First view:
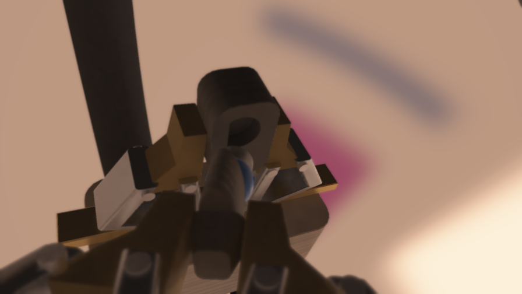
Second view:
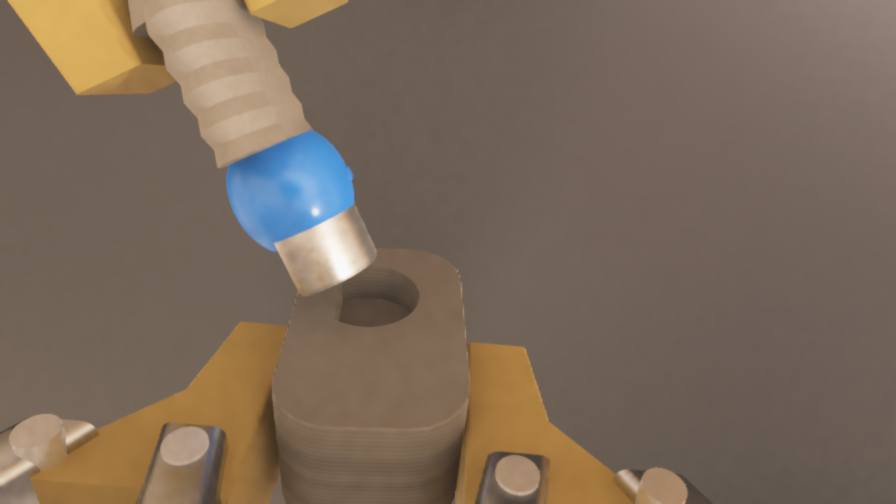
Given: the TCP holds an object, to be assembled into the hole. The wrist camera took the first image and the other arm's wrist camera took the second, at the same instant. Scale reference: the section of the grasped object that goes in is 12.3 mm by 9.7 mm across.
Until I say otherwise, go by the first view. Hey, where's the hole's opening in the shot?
[240, 133]
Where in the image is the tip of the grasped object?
[234, 161]
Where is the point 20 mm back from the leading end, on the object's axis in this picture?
[225, 200]
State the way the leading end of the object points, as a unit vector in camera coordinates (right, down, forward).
[0.05, -0.51, 0.86]
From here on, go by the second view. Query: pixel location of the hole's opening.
[369, 294]
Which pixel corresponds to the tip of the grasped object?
[333, 275]
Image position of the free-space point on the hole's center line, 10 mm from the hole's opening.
[370, 232]
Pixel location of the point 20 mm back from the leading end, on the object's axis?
[259, 124]
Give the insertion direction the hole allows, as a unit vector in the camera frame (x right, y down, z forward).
[-0.08, 0.84, 0.54]
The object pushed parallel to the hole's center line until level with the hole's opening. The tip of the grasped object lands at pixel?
[334, 317]
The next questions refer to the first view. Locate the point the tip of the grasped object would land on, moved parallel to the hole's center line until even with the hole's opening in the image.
[227, 146]
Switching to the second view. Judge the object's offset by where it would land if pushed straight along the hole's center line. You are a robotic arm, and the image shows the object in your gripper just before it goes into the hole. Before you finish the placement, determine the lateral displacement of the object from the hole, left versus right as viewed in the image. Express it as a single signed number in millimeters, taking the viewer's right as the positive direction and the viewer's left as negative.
-5 mm
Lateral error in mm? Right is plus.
-5 mm
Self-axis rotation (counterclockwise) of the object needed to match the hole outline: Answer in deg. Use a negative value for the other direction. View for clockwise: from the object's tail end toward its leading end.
-6
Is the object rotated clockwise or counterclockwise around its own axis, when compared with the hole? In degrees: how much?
6° counterclockwise
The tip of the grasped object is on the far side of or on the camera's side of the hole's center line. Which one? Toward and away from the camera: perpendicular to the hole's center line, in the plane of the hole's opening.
Camera's side
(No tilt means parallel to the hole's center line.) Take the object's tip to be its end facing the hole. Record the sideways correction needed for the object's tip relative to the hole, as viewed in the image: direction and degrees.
Left, 25°
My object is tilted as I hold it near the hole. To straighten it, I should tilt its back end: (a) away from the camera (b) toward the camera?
b
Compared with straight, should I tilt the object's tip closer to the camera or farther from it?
Farther from the camera.
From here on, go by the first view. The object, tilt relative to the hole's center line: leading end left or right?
Right
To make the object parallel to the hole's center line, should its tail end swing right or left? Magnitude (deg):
18° right
